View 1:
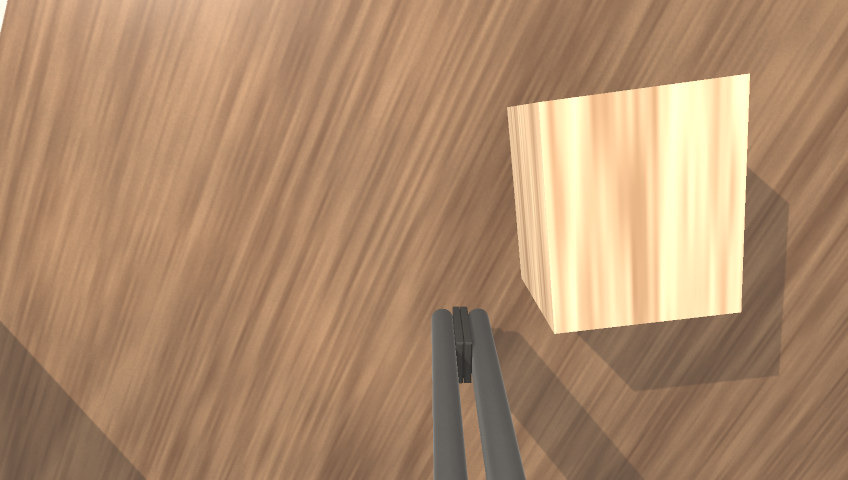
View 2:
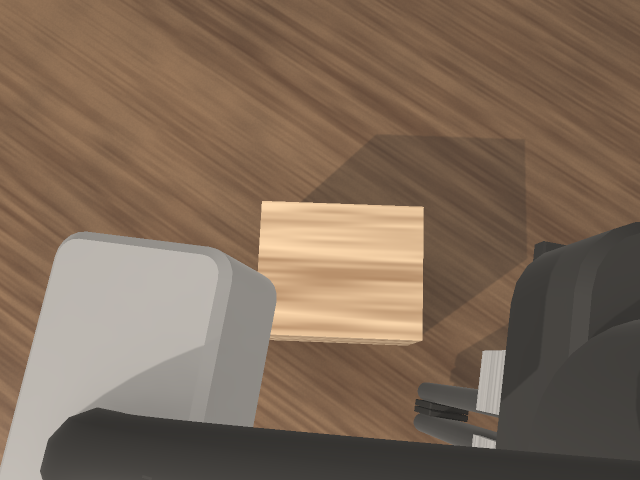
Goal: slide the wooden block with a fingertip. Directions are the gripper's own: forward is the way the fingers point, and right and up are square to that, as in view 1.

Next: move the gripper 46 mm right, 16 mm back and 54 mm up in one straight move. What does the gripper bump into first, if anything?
The wooden block

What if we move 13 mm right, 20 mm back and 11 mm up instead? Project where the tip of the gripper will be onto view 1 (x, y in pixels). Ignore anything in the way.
[510, 328]
